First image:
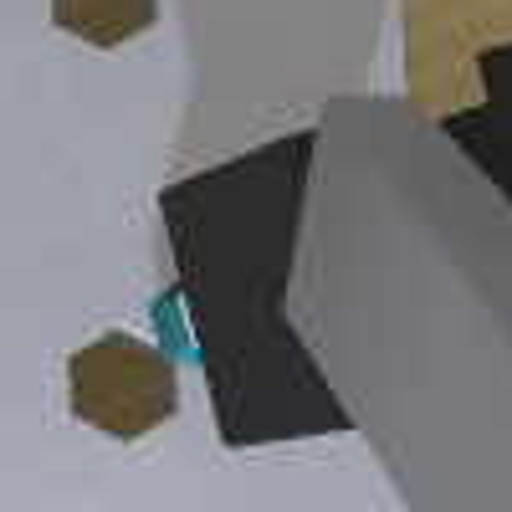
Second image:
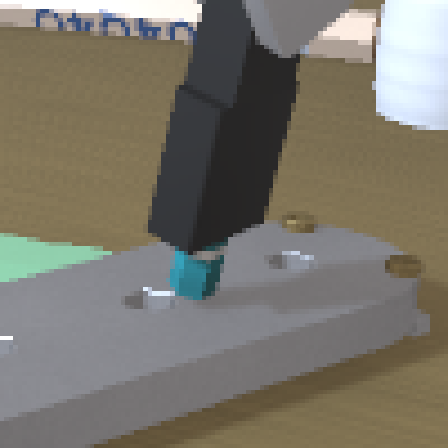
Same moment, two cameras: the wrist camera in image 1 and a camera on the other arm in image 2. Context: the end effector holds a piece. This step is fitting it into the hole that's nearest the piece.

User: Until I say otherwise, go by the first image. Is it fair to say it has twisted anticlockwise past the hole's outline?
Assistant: Yes
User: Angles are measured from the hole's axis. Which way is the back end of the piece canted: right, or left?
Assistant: It's canted right.
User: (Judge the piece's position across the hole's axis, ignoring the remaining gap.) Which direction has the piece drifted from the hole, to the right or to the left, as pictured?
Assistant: It has drifted to the right.
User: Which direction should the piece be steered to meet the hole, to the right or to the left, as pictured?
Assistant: It should be steered to the left.
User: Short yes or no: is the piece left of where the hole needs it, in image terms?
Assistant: No
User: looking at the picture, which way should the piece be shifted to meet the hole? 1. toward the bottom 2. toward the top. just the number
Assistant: 1
